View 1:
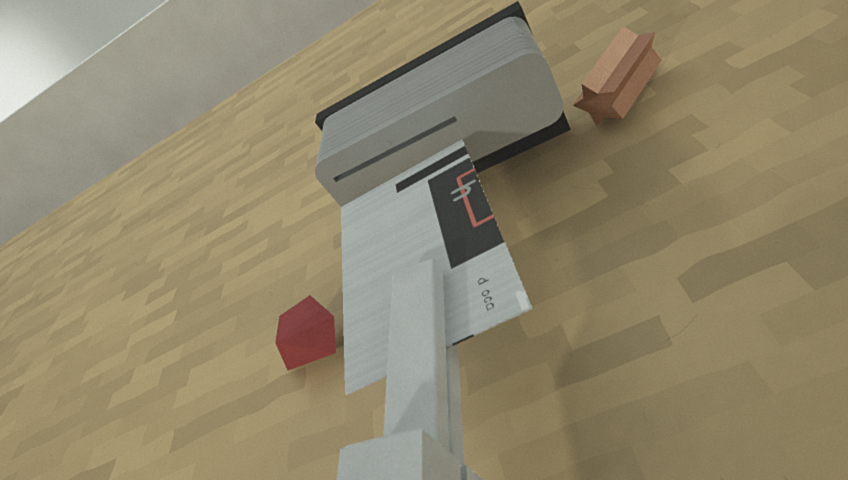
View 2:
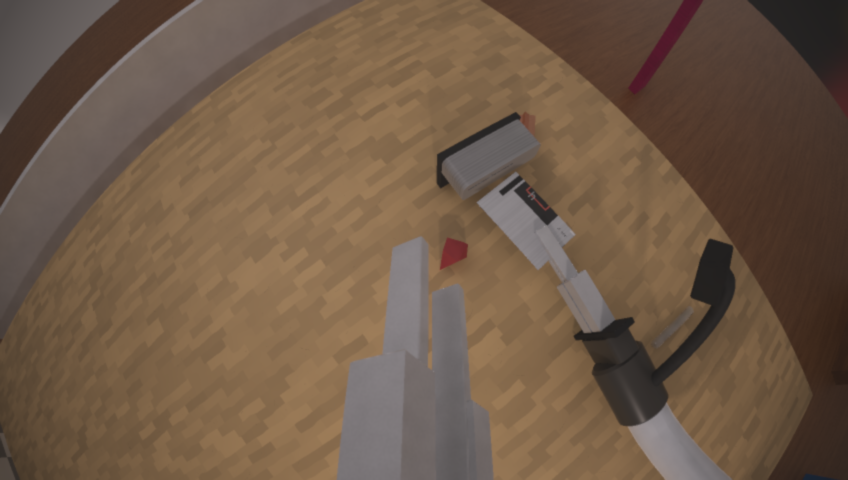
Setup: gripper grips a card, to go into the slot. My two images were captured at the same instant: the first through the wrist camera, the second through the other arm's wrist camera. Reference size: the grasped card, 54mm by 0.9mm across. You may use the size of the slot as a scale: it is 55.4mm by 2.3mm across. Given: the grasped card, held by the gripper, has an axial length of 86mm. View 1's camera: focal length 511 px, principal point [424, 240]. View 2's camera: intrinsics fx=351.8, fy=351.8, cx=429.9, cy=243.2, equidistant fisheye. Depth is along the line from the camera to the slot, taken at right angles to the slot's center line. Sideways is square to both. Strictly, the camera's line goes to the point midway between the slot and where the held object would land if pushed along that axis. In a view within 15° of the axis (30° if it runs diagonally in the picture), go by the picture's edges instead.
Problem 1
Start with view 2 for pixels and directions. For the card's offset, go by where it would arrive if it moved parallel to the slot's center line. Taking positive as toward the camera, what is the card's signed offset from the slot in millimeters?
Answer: -5 mm

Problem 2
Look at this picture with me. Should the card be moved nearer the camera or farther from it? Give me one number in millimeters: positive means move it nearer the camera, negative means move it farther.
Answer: +5 mm

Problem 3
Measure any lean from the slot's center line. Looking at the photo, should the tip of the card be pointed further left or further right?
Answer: It should be pointed further right.
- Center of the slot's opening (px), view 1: [392, 150]
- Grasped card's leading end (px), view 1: [400, 174]
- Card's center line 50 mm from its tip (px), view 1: [416, 260]
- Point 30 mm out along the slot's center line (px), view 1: [393, 197]
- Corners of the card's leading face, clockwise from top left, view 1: [343, 205], [458, 140], [459, 142], [345, 207]
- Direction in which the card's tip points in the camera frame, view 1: [-0.14, -0.62, 0.77]
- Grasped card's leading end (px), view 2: [496, 186]
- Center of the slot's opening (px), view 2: [491, 176]
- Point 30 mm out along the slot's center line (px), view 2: [509, 200]
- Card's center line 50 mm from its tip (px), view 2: [532, 223]
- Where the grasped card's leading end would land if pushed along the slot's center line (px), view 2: [490, 178]
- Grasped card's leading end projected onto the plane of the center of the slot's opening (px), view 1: [399, 159]

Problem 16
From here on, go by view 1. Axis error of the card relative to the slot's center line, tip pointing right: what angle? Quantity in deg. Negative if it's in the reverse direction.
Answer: -5
